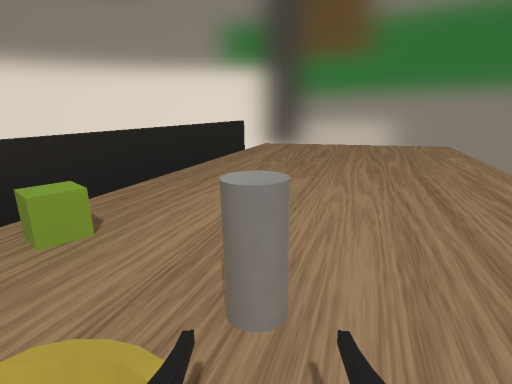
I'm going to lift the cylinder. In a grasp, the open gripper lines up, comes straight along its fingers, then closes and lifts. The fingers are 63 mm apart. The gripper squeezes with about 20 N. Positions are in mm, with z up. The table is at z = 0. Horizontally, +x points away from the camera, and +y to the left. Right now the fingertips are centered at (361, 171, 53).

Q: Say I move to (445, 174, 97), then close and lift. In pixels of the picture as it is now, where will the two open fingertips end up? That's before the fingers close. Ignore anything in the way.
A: (210, 191) and (303, 190)

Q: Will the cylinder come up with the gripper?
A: Yes.

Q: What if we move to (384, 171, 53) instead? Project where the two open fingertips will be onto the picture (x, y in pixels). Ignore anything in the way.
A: (203, 304) and (325, 304)

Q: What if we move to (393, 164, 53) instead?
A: (219, 294) and (335, 294)

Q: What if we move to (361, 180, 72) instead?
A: (172, 298) and (320, 298)

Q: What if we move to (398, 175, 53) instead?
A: (201, 289) and (313, 289)
